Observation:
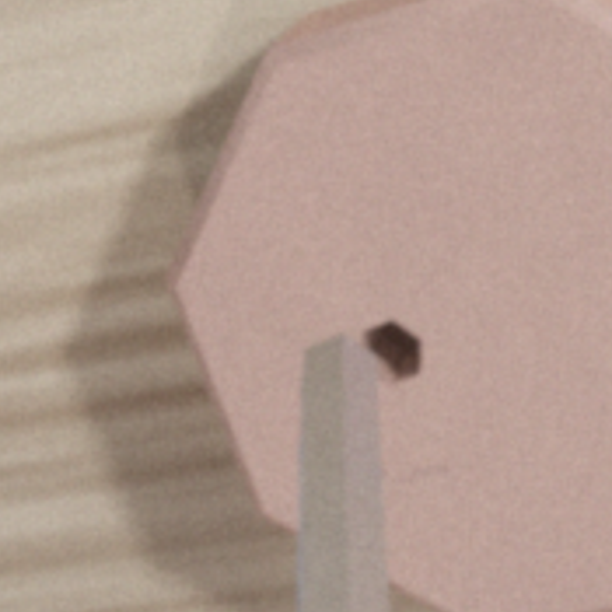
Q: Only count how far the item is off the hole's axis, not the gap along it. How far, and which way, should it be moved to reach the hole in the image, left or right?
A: 3.2 mm left

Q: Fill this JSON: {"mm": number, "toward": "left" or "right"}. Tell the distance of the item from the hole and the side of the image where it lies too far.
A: {"mm": 3.2, "toward": "right"}

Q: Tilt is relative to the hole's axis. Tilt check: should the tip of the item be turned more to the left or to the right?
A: right

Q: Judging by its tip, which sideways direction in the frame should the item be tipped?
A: Right

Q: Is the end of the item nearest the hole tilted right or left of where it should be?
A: left

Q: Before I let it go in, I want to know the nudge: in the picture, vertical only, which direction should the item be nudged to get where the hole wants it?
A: Down

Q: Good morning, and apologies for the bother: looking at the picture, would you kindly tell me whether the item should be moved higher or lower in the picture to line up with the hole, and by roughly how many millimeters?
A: Lower, by 9.9 mm

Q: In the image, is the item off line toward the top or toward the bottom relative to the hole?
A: Toward the top
